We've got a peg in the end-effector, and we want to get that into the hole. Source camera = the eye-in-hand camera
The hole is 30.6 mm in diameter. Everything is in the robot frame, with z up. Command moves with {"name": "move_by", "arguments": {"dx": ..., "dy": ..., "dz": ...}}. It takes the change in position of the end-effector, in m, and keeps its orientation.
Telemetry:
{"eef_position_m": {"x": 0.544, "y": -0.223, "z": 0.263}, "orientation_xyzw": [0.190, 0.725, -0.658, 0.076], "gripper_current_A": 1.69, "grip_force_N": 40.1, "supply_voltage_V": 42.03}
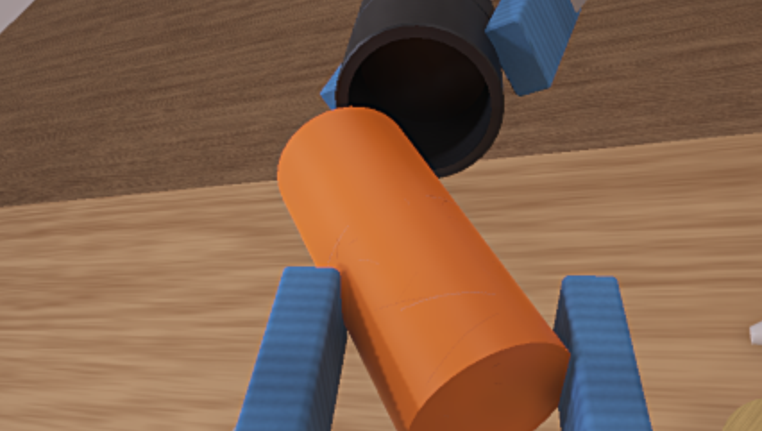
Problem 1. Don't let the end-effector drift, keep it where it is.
{"name": "move_by", "arguments": {"dx": 0.000, "dy": 0.000, "dz": 0.000}}
